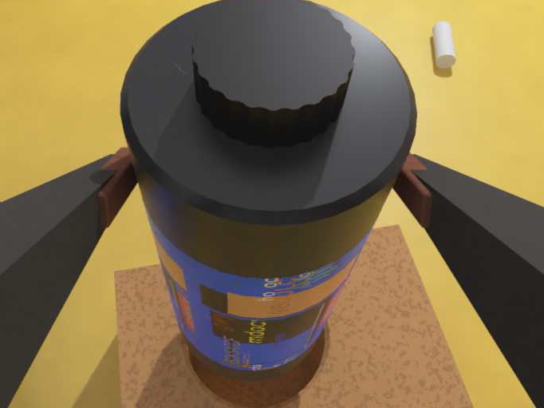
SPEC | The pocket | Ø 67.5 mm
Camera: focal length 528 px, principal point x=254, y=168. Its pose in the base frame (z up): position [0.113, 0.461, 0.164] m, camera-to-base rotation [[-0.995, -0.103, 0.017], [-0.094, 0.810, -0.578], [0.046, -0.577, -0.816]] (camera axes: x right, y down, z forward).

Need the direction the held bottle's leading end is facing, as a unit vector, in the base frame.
[-0.01, -0.04, -1.00]
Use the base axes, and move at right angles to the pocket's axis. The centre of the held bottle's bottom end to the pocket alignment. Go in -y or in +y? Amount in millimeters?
+y, 3.4 mm
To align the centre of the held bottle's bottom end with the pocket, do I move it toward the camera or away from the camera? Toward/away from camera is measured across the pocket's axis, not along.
toward
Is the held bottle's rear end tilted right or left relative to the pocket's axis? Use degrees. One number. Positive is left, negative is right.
0
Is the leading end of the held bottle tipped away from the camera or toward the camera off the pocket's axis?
away
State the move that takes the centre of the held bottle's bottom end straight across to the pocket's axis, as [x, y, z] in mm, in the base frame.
[-3.8, 3.4, 0.0]
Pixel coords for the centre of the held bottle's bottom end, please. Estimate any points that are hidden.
x=250, y=304
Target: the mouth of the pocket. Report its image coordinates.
x=255, y=330
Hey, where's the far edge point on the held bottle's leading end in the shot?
x=258, y=242
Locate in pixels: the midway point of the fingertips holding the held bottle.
x=262, y=160
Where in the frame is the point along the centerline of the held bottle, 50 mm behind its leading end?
x=254, y=259
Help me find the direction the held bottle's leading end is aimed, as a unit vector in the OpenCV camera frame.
[-0.04, 0.55, 0.84]
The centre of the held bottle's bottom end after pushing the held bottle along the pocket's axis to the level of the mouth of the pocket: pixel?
x=248, y=323
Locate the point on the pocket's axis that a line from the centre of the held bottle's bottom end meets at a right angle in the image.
x=258, y=313
